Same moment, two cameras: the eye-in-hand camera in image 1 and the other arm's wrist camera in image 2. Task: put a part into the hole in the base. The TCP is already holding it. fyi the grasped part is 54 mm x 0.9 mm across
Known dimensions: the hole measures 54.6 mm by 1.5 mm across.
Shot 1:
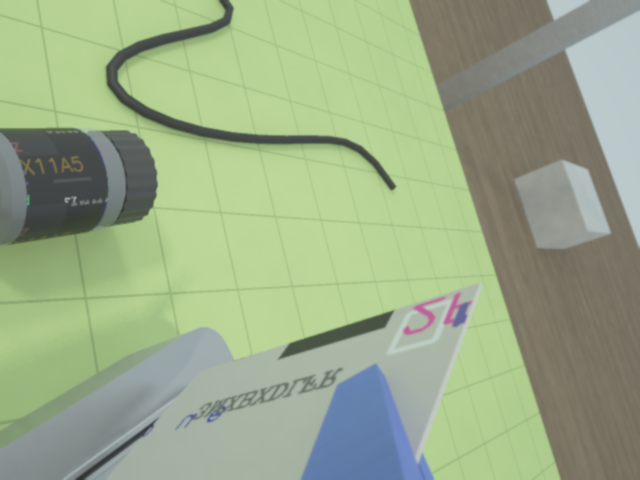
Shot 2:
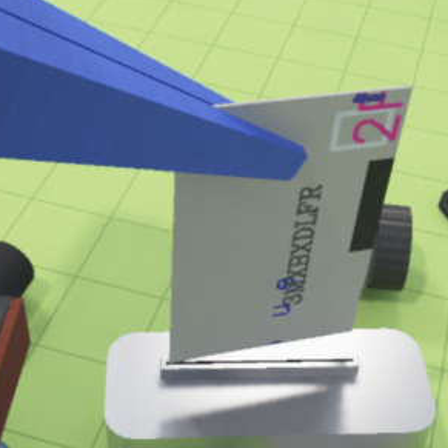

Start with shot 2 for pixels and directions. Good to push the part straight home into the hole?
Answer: No. Roll the part 11.6° clockwise, as seen from its back end. Then guide it straight in.
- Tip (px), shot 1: (138, 444)
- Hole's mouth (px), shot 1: (122, 447)
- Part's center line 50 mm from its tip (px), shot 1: (288, 409)
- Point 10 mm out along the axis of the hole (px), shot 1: (145, 442)
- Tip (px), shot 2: (262, 346)
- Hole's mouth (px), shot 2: (260, 361)
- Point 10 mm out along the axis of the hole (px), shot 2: (263, 339)
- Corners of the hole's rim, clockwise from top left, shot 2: (168, 361), (350, 358), (351, 362), (168, 365)
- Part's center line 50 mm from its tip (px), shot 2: (280, 218)
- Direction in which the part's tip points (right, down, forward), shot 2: [-0.07, 0.72, 0.69]
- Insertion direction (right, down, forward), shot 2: [-0.06, 0.73, 0.68]
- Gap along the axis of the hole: 6.9 mm
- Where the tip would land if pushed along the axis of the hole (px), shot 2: (260, 361)
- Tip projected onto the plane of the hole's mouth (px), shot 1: (122, 447)
